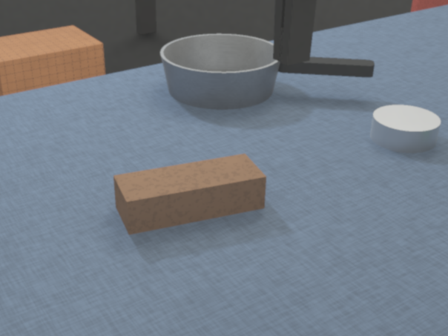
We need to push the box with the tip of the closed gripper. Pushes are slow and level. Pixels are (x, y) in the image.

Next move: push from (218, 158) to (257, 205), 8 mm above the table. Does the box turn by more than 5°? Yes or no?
Yes
